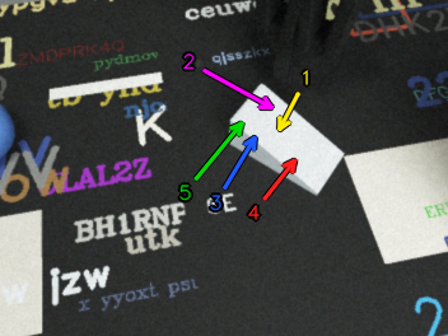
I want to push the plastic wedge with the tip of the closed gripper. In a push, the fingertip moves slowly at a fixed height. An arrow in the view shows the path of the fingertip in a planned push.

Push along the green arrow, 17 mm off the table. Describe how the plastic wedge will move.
It slides, and turns clockwise by about 20° (seen from above).
